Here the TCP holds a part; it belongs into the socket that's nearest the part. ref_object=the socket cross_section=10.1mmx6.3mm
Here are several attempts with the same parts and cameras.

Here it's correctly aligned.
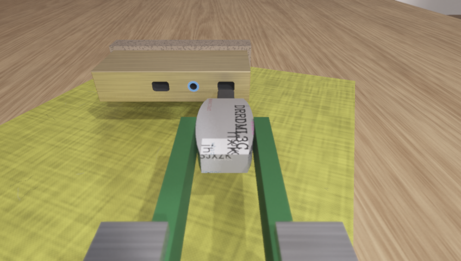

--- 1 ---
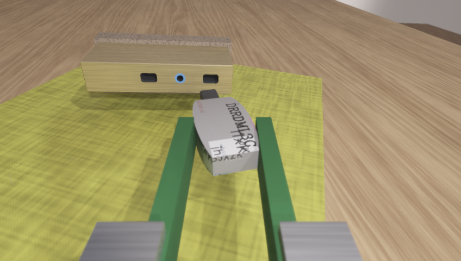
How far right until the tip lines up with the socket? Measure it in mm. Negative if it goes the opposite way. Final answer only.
2
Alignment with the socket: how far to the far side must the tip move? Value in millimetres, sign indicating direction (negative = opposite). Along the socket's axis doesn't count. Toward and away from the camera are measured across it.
3
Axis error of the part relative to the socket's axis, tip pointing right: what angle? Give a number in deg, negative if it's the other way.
-8
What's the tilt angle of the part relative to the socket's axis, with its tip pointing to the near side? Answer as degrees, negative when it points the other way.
1
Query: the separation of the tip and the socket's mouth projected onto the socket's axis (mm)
27

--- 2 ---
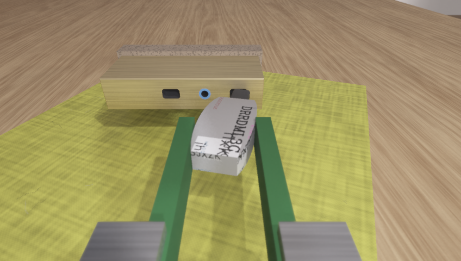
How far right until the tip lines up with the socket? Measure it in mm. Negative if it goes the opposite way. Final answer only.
-2
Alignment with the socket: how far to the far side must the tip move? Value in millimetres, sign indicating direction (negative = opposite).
2
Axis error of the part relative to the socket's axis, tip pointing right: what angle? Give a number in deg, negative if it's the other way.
12
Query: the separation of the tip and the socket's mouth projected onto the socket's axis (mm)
4

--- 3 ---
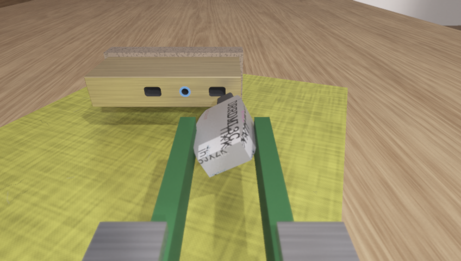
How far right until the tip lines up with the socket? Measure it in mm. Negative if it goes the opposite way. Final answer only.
-5
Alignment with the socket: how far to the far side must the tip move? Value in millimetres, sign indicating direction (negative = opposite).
1
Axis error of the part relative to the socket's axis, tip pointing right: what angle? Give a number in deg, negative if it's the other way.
0
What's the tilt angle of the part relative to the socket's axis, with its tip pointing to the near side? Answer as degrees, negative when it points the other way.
-3
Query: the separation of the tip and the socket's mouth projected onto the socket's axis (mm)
10

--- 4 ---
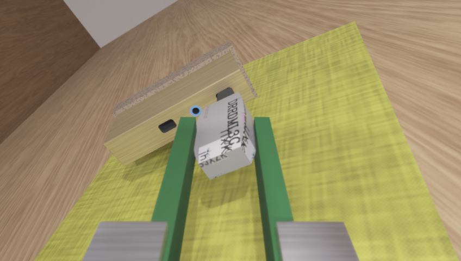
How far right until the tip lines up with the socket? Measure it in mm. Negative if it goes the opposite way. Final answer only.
-1
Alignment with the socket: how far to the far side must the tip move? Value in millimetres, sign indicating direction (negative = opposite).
1
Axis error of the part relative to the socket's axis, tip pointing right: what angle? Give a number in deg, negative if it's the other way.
8
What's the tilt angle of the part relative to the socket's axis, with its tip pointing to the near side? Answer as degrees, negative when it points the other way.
1
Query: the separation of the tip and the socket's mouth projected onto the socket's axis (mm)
2

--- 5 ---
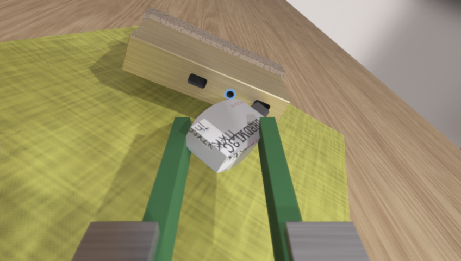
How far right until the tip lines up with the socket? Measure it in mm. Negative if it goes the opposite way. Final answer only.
0
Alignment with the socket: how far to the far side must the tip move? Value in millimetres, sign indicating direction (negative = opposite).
0
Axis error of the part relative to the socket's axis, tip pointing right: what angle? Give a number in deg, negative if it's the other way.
24
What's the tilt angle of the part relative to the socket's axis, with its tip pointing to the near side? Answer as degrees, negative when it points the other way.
-19
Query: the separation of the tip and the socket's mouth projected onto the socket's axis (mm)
4

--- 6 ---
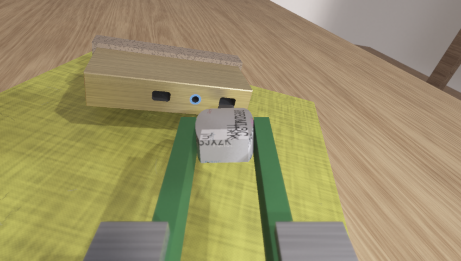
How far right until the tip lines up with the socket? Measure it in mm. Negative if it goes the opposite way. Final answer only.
2
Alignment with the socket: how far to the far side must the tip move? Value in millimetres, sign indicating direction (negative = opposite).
1
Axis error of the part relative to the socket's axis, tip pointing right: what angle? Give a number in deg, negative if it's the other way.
6
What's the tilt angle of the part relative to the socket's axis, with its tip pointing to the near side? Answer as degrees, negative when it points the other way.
-19
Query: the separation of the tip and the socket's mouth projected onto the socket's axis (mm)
8

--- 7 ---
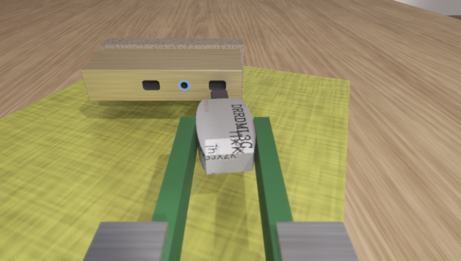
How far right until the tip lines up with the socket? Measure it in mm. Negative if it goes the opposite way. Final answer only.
-1
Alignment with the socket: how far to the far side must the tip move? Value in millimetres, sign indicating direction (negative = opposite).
-1
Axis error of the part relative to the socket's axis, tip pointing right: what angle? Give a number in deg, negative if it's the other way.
-6
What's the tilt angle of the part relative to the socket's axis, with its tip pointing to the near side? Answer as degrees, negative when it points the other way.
-1
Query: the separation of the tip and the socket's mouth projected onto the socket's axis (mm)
9
